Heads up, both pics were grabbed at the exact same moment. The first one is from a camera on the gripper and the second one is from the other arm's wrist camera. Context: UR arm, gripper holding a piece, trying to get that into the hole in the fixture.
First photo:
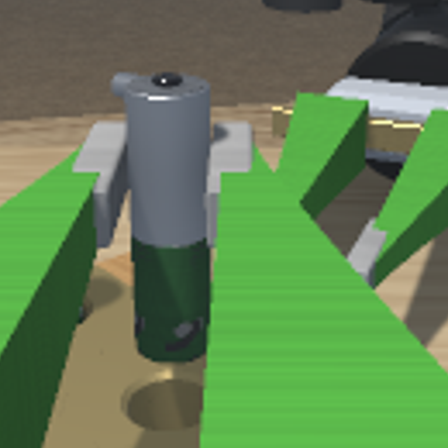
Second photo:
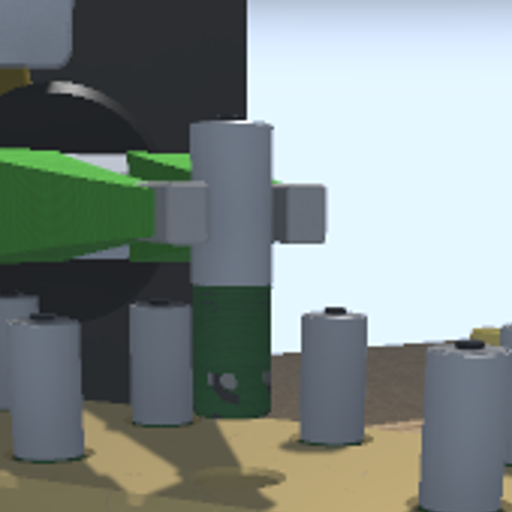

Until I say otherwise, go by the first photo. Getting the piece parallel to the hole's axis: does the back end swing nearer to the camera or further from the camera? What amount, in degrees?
0°
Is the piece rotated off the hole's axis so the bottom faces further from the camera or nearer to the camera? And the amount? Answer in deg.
0°
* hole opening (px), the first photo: (170, 399)
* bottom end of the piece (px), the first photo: (174, 343)
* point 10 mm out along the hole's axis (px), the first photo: (168, 353)
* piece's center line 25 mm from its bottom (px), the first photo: (170, 220)
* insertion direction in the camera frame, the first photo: [0.00, 0.94, 0.33]
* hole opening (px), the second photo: (237, 477)
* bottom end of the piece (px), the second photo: (232, 414)
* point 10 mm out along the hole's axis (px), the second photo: (237, 424)
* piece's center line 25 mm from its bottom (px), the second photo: (231, 274)
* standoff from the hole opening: 12.0 mm
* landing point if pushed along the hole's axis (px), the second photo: (232, 477)
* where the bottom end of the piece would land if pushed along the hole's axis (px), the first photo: (175, 398)
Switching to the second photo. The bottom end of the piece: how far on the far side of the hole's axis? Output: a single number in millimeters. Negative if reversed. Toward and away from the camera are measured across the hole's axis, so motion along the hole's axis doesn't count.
-0.5
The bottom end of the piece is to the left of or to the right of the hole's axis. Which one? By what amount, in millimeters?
left, 1.0 mm
